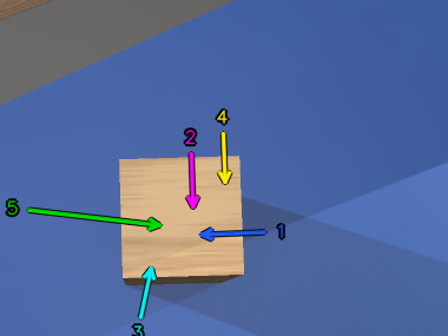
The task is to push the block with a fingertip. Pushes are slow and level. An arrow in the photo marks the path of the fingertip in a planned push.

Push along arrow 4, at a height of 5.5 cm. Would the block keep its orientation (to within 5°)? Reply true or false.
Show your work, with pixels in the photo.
The push goes from [223, 133] to [225, 182].
In the photo, it goes mostly down.
The center of mass is at [176, 227]. Projected to the push's height, it's at [178, 223].
The push's line passes right of the center of mass.
Pushing down, right of the center of mass, turns it clockwise.
Answer: false
